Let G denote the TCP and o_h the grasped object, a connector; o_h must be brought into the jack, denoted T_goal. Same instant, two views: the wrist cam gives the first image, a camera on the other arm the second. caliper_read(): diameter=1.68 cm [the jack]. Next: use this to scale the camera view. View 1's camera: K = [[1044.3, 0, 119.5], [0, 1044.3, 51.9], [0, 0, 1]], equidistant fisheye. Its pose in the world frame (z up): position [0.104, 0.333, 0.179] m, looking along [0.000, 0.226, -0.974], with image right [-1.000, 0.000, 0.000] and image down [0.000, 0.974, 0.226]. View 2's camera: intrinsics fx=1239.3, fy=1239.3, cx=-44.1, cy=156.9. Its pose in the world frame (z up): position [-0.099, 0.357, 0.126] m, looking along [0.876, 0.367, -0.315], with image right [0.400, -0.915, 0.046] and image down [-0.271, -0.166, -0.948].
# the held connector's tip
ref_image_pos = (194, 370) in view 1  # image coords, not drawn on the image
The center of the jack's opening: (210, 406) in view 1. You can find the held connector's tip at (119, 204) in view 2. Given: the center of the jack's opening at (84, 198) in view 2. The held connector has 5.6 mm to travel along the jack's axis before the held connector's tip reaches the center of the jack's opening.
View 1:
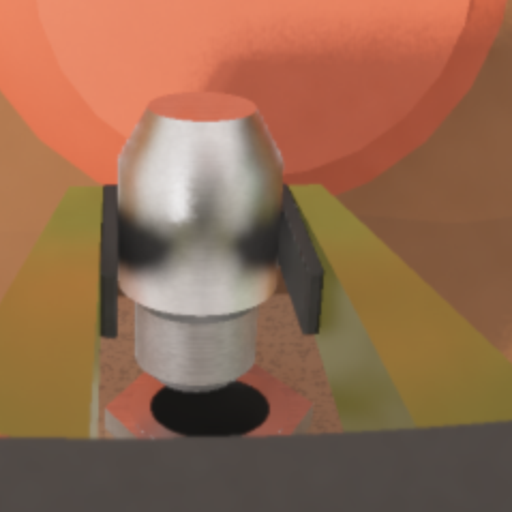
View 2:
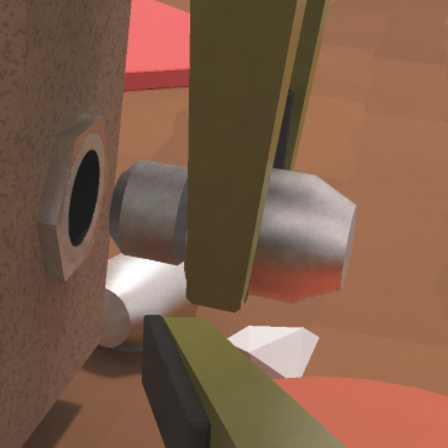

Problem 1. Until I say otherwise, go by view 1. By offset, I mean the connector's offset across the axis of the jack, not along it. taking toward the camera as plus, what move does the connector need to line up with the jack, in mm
+0.7 mm
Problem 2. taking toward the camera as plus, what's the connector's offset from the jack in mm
-0.7 mm
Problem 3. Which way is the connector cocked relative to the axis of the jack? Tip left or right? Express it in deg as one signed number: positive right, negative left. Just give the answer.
0
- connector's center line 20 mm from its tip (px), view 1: (198, 237)
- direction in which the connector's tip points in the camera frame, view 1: [0.00, 0.97, 0.23]
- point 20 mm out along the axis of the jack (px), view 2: (200, 219)
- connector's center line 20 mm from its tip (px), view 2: (236, 226)
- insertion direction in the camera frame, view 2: [-0.92, -0.17, 0.37]
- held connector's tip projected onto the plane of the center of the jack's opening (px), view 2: (87, 198)
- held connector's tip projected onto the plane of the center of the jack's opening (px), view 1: (193, 403)
